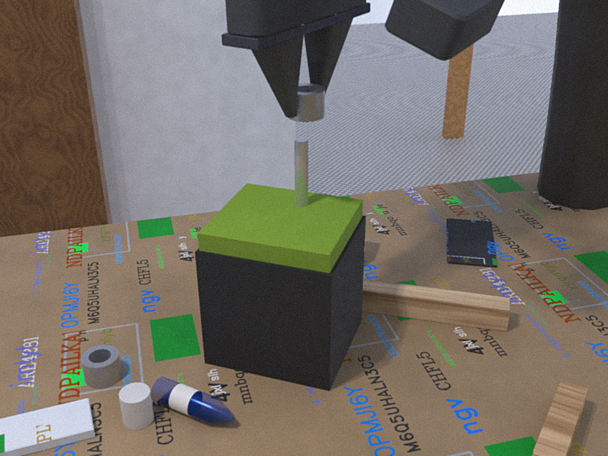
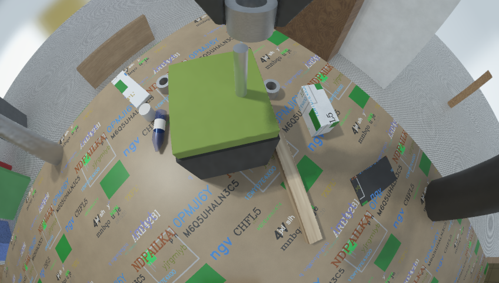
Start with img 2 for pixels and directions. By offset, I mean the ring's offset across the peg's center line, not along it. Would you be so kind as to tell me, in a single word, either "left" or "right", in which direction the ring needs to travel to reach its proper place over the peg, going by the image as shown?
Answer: left
